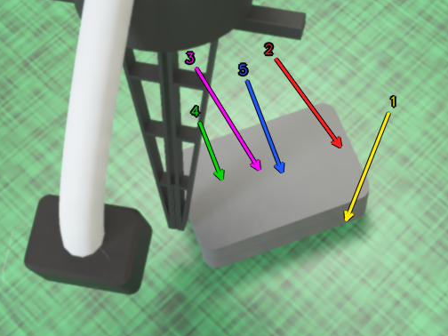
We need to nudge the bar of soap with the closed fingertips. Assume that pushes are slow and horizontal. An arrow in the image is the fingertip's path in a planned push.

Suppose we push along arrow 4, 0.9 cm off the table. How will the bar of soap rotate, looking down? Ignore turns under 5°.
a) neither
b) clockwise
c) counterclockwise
c
